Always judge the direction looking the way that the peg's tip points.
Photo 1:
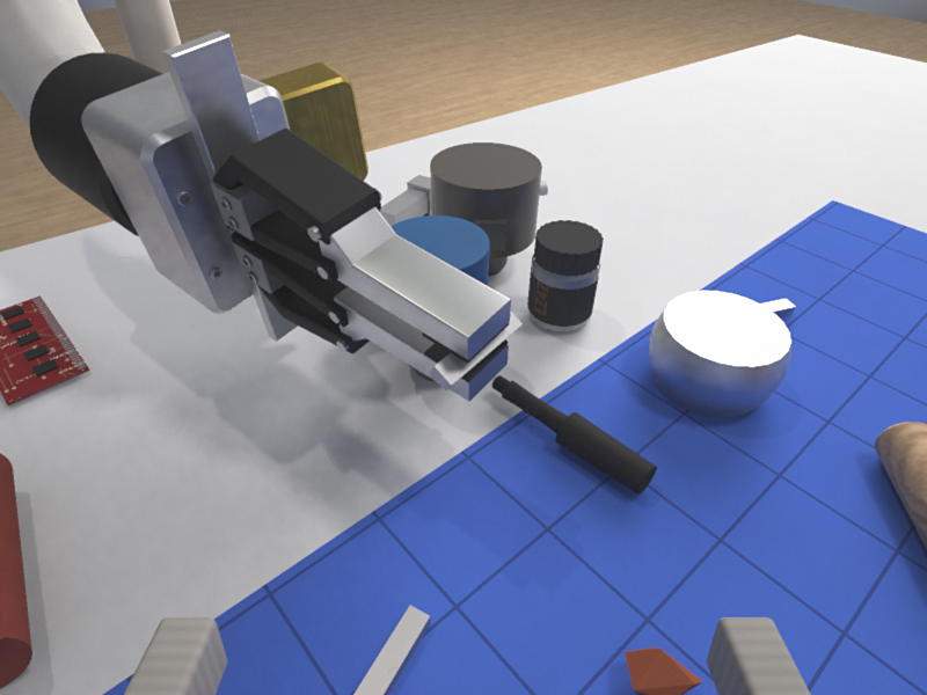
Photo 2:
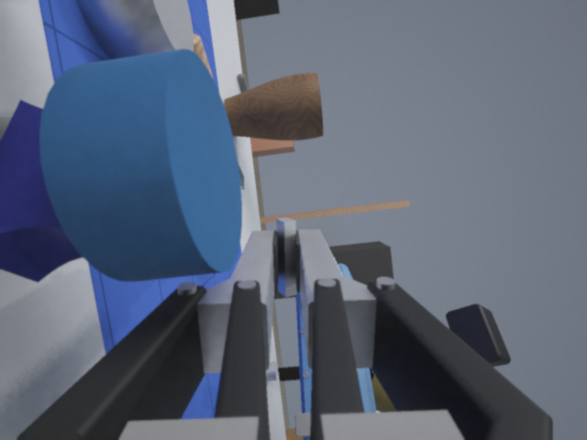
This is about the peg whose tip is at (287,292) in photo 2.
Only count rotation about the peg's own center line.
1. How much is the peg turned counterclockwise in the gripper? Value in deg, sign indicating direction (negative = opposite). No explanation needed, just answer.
+28
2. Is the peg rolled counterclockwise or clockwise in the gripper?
counterclockwise
